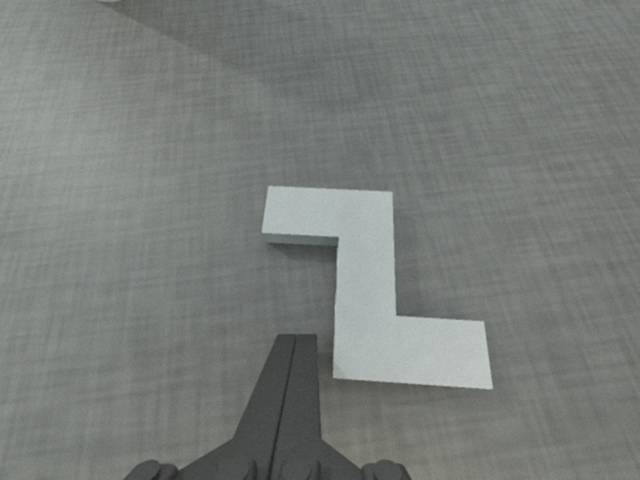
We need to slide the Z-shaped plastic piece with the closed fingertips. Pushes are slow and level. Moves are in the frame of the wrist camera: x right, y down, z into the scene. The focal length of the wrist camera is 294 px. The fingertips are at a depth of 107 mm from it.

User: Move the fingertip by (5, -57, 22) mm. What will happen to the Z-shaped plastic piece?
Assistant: It slides, and turns clockwise by about 15° (seen from above).
